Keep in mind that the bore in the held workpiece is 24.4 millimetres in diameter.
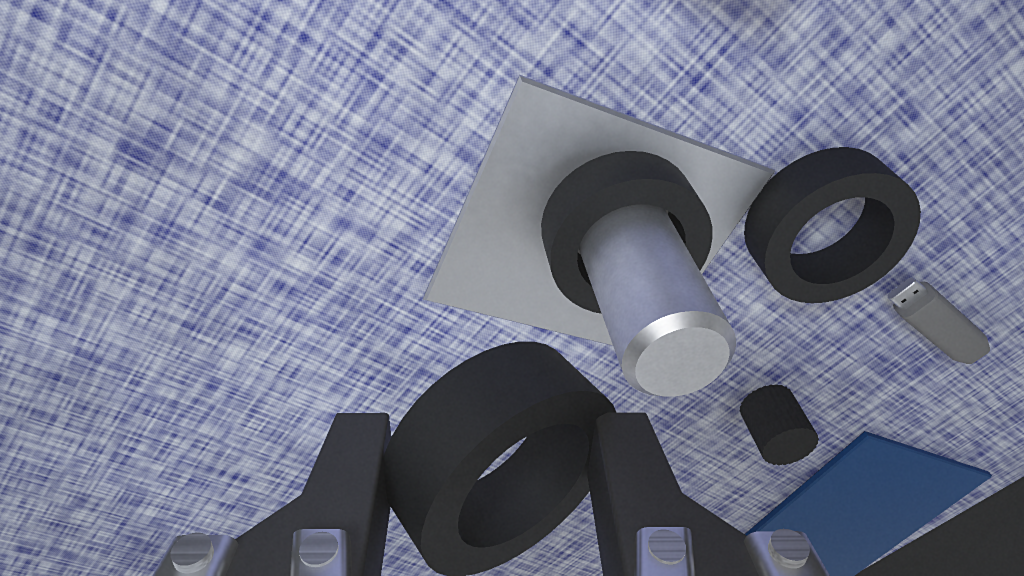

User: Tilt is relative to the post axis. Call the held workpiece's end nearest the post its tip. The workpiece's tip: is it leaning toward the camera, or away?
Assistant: toward

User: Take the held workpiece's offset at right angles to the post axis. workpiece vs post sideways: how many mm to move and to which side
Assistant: 36.5 mm, right

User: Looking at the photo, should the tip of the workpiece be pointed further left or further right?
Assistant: It should be pointed further right.
